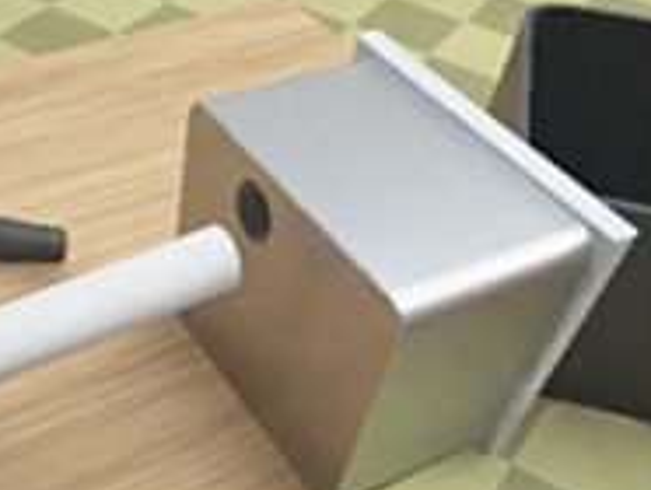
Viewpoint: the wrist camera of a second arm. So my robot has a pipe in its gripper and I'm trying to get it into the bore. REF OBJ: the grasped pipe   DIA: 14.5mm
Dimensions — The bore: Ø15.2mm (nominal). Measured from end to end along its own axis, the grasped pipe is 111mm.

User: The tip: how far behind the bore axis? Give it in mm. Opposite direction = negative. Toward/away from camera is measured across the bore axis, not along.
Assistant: -5.8
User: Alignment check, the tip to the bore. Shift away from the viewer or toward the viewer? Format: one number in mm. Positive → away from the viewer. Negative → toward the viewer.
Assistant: +5.8
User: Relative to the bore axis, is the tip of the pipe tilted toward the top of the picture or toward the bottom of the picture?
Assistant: up
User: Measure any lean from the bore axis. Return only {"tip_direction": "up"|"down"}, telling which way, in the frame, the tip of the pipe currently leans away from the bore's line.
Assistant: {"tip_direction": "up"}
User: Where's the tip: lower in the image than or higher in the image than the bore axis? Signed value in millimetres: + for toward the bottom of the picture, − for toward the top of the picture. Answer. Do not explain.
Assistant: +7.9
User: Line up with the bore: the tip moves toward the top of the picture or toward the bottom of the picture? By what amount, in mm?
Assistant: up, 7.9 mm
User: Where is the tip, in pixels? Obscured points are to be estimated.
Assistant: [223, 257]
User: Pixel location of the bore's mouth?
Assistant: [253, 211]
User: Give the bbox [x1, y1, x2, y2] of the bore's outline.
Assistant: [235, 179, 271, 243]
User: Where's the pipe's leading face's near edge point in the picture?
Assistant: [237, 253]
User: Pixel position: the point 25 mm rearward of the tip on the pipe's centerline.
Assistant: [124, 295]
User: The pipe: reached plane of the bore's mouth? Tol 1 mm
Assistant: no
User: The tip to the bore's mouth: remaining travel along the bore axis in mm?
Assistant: 13.7 mm
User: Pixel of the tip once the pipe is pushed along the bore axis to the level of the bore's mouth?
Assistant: [274, 240]
